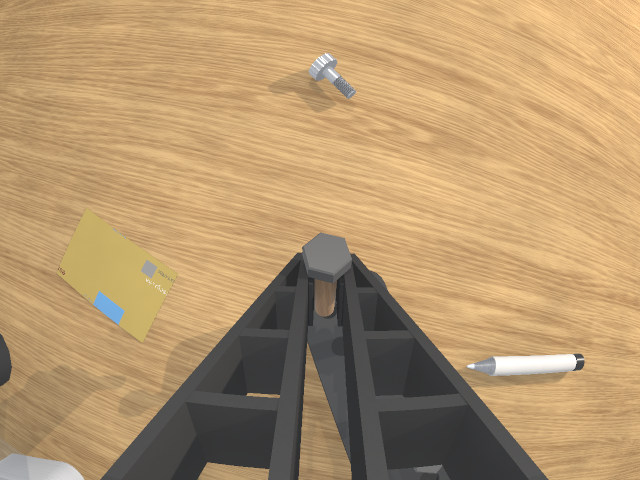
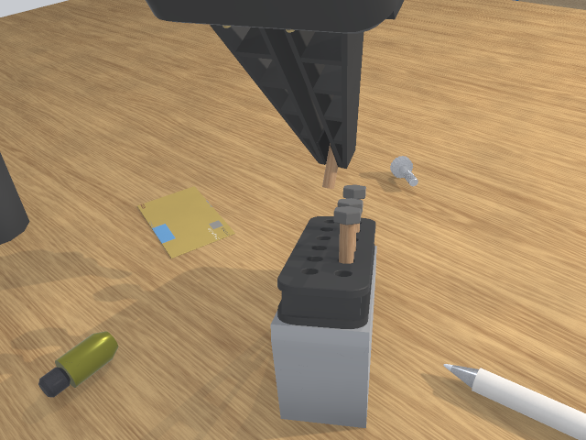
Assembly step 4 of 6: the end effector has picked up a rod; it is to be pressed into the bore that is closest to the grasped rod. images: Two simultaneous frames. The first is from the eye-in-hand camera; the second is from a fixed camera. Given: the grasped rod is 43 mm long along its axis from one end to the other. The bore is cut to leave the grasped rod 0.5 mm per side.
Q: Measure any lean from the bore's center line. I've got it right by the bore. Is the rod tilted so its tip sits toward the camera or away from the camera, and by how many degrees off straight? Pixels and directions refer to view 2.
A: Tip toward the camera, 7°
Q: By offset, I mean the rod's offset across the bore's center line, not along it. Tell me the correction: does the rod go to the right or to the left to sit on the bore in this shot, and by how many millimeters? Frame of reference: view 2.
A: To the right, 2 millimeters
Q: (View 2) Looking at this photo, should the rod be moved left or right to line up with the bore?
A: It should be moved right.
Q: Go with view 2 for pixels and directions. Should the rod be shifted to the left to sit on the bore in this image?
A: No
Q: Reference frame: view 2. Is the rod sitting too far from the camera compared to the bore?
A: No
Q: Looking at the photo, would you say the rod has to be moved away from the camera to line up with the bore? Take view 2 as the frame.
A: Yes
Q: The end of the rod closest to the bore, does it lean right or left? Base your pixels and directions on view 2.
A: It leans left.
